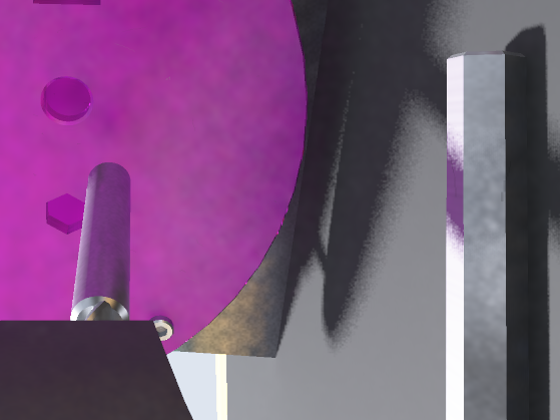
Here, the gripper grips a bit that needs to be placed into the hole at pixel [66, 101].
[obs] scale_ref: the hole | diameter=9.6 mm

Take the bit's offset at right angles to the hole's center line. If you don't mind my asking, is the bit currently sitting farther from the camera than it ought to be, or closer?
farther

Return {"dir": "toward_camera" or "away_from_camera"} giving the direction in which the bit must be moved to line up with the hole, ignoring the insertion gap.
{"dir": "toward_camera"}

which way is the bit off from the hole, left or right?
right

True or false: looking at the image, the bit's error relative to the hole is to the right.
True

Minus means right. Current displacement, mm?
-10.4 mm
